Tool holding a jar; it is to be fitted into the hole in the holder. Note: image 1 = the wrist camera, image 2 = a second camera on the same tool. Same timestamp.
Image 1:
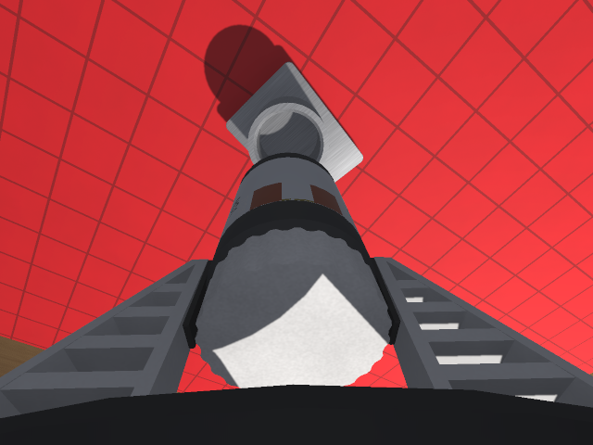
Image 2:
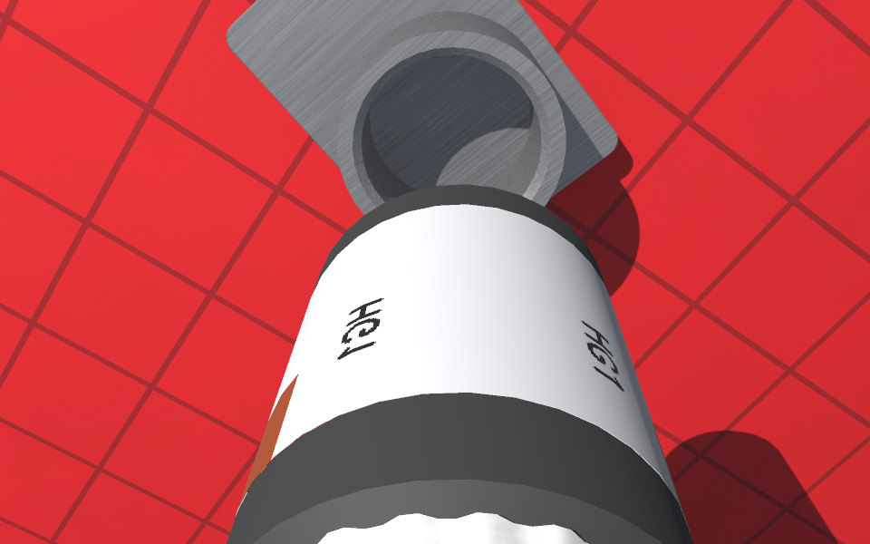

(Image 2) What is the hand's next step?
It's lined up and straight, so slide it straight in.
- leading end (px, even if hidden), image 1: (287, 200)
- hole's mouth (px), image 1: (288, 146)
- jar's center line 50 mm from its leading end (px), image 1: (291, 273)
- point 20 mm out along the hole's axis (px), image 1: (288, 155)
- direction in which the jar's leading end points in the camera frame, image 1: [-0.05, -0.47, 0.88]
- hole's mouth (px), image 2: (451, 149)
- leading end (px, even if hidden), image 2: (459, 315)
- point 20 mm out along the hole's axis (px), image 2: (452, 175)
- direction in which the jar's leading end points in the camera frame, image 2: [0.03, -0.47, 0.88]
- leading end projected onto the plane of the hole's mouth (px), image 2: (451, 148)
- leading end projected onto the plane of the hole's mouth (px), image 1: (288, 146)
